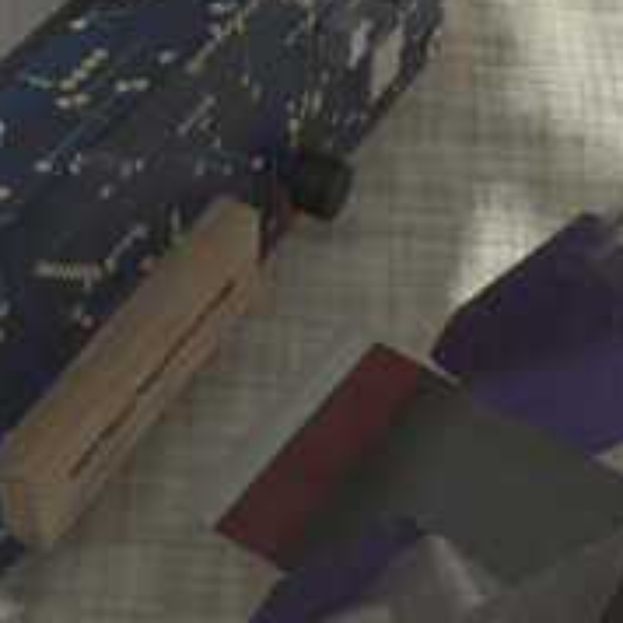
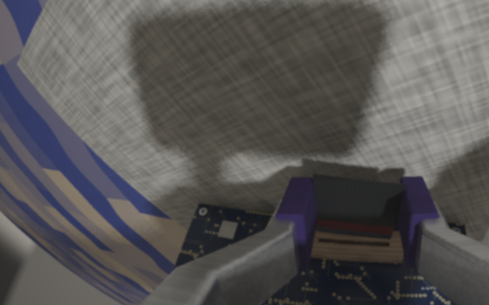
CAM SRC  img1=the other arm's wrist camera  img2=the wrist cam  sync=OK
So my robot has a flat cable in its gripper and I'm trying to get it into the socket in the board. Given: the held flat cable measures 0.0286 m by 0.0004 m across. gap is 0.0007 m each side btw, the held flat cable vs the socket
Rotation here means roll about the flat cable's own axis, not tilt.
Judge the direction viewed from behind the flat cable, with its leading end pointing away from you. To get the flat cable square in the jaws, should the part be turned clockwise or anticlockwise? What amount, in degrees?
5° anticlockwise
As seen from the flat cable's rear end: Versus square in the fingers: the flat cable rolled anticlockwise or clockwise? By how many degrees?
5° clockwise
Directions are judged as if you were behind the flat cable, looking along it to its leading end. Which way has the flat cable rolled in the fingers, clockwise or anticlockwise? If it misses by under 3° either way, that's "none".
Clockwise
